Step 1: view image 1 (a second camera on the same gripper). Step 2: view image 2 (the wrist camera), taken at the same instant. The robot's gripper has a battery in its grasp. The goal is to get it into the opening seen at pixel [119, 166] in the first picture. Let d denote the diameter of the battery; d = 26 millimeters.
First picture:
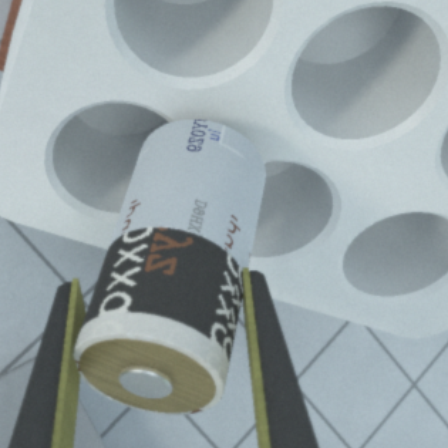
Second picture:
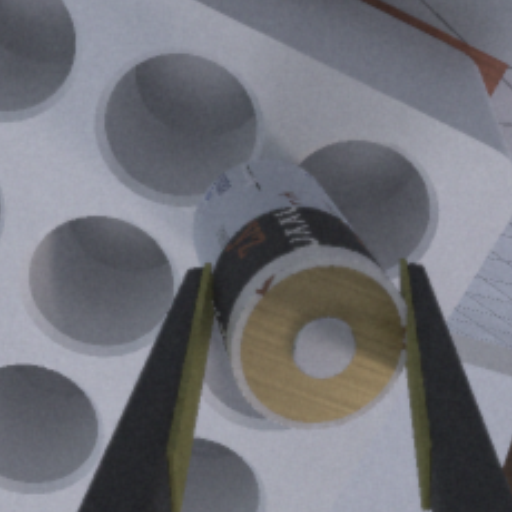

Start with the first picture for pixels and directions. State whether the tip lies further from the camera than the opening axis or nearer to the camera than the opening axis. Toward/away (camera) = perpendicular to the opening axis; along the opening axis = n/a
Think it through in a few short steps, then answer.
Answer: The first picture: tip at (202, 168), opening at (119, 166)
The second picture: tip at (262, 226), opening at (355, 213)
Let g be the gap along the axis, d the offset away from the first picture's camera, and s the offset to the right in the first picture
s ≈ 17.1 mm
In the first picture it looks -0.2 mm out along the axis: 0.6 g + 0.8 d - 0.07 s = -0.2
In the second picture it looks 2.2 mm out along the axis: 0.43 g - 0.9 d - 0.06 s = 2.2
Solving: g = 3.9 mm, d = -1.7 mm
Answer: nearer
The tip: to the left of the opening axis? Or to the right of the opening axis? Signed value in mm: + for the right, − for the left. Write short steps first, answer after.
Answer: Tip at (202, 168), opening at (119, 166)
Gap along the axis ≈ 3.9 mm
Pushed straight in, it lands at (201, 156)
Its miss has a component of 82.0 px to the right
Scale that way ≈ 4.8 px/mm
Offset = 82.0 / 4.8 = 17.1 mm
Answer: 17.1
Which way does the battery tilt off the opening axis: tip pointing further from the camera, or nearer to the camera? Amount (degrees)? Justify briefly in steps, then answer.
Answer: If it were straight, the battery would be seen about 37° from end-on
It's seen about 45° from end-on
Its back end leans 45 - 37 = 8° further from the camera, so its tip points nearer to the camera
Answer: nearer, 8 deg
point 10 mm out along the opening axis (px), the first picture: (118, 196)
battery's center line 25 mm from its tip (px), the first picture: (177, 263)
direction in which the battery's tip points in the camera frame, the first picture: [0.22, -0.81, 0.54]
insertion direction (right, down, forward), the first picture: [-0.02, -0.75, 0.66]
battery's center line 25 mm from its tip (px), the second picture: (288, 277)
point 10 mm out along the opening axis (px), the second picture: (356, 237)
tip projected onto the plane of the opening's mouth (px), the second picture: (264, 217)
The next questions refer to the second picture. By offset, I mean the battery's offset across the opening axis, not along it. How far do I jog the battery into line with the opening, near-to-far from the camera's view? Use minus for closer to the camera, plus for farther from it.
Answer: -2.2 mm
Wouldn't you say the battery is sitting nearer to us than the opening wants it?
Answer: No
